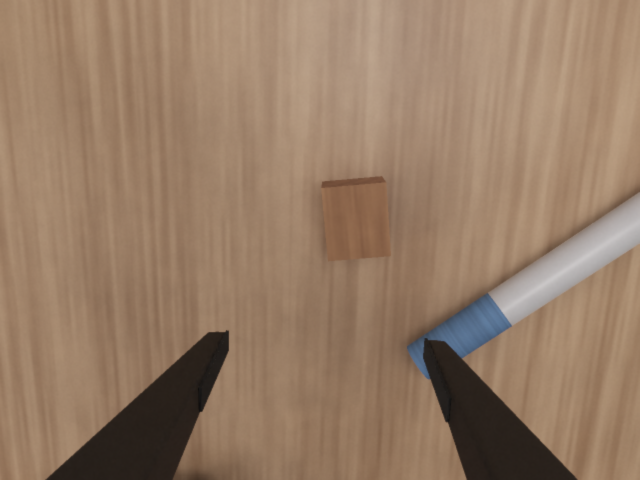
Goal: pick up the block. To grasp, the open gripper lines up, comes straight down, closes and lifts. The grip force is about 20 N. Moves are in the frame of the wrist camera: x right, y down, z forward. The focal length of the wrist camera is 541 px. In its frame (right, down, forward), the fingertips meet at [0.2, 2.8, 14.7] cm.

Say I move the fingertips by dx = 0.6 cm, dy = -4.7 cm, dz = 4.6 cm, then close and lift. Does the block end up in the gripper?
No

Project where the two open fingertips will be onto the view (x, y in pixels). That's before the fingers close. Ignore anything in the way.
[266, 184] and [415, 189]
